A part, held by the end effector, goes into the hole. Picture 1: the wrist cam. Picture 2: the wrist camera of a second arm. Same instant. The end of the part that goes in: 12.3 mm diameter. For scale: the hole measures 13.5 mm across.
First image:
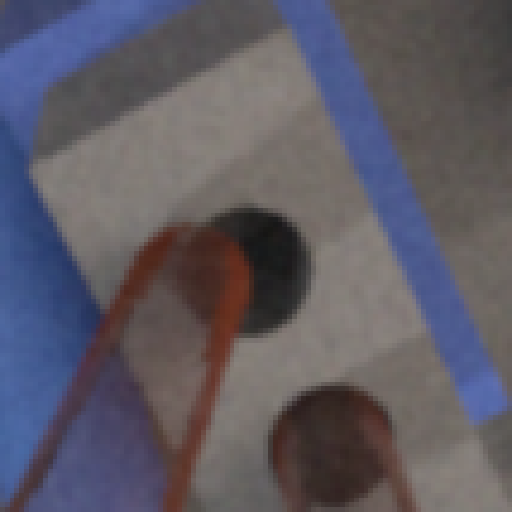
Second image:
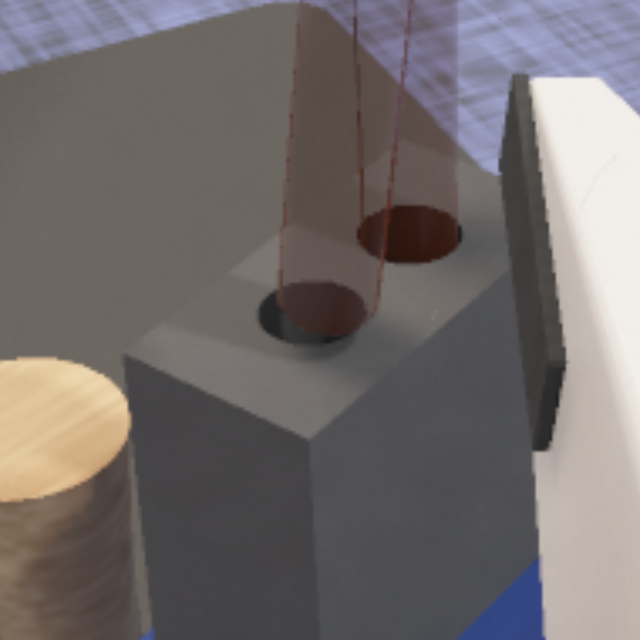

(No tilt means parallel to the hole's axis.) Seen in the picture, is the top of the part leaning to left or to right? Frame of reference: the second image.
right
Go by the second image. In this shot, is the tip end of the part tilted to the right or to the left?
It's tilted to the left.
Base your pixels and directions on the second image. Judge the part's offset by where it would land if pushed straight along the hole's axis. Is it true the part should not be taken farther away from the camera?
No
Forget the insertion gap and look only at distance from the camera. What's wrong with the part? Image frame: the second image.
Too close to the camera.
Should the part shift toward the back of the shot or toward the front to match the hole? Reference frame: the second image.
Toward the back
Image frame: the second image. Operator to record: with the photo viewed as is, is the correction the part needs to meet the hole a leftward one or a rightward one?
Leftward
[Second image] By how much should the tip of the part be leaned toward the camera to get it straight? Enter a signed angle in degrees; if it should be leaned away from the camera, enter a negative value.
7°
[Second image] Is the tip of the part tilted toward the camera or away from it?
away
